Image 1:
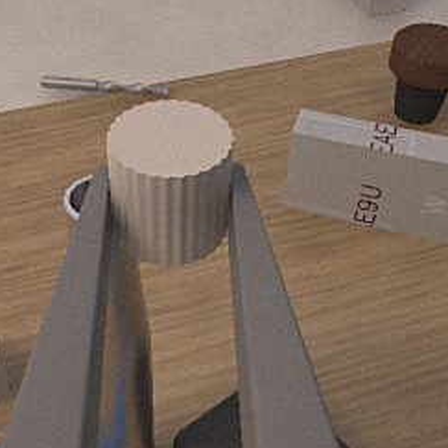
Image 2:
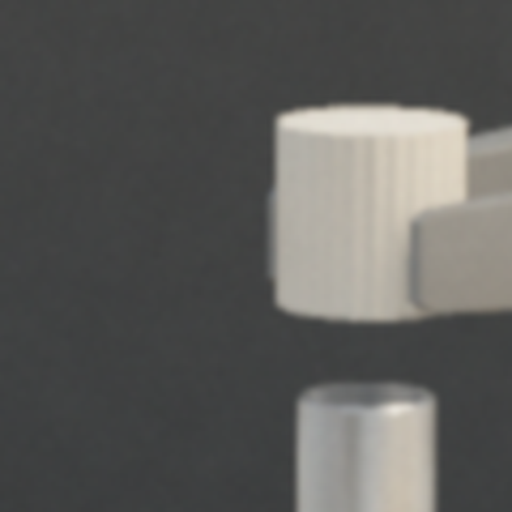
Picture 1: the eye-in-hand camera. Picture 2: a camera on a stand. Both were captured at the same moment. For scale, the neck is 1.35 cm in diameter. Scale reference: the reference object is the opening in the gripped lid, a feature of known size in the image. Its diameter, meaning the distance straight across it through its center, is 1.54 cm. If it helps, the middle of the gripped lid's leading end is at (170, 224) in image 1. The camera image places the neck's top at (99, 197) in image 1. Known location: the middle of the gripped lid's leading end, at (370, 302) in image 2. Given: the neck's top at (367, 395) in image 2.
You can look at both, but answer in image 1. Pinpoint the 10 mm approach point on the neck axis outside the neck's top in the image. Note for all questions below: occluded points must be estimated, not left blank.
(95, 155)
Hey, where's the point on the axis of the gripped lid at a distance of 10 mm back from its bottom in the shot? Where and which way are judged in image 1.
(170, 178)
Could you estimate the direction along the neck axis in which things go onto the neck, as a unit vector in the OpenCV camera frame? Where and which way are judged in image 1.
[0.00, 0.72, 0.69]
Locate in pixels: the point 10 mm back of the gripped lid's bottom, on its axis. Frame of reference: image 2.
(371, 204)
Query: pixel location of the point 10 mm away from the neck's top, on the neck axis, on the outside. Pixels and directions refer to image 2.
(368, 294)
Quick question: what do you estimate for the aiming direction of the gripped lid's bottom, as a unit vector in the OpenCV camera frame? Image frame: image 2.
[-0.01, 0.95, 0.32]
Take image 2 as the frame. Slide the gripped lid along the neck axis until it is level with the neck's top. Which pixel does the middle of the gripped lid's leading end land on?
(369, 360)
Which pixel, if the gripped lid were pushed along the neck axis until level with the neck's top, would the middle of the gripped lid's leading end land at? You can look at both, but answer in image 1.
(170, 249)
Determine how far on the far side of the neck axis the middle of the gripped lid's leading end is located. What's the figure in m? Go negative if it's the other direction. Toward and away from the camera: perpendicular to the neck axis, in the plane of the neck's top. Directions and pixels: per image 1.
-0.0140
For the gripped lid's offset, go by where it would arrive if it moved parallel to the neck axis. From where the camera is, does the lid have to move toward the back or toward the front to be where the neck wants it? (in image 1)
back
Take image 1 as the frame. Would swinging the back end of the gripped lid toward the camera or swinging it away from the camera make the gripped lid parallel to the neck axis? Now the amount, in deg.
0°
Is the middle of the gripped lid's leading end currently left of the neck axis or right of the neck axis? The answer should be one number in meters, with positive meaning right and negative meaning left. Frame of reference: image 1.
0.0122
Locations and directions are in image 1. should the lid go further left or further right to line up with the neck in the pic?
further left
